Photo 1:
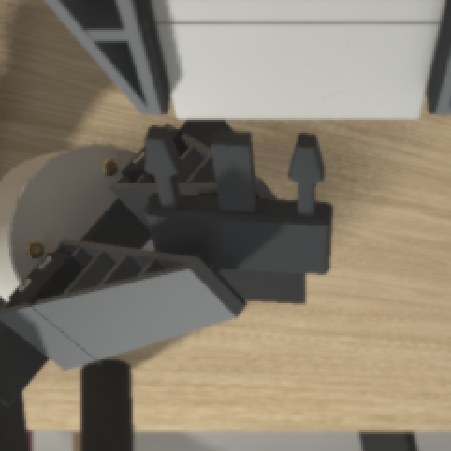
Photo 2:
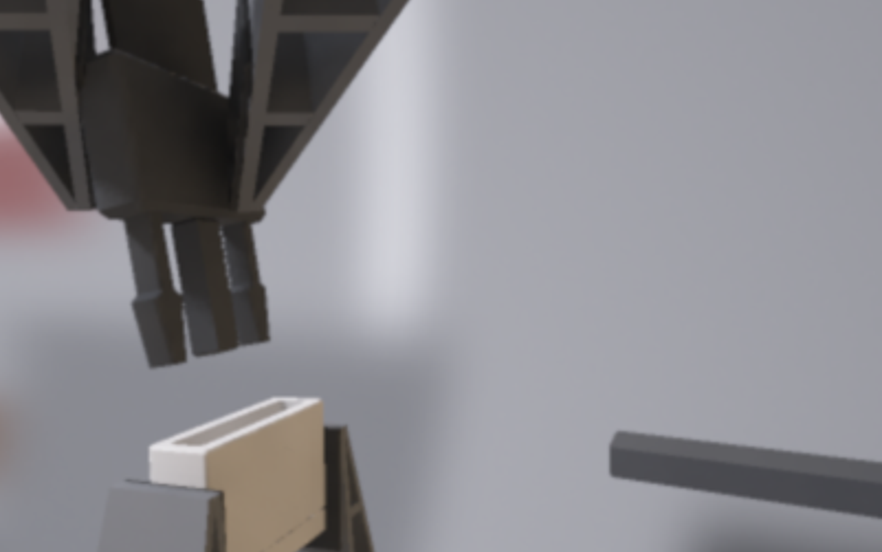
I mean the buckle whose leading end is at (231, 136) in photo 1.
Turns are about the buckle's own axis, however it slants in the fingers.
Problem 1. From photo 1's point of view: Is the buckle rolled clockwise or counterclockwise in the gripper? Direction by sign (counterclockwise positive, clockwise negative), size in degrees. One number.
29
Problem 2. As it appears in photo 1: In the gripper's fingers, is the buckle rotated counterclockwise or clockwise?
counterclockwise
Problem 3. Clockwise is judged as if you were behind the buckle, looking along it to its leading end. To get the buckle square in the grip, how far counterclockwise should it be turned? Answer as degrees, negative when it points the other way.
29
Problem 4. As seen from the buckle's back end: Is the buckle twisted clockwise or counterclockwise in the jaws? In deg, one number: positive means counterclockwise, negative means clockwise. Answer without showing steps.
-29
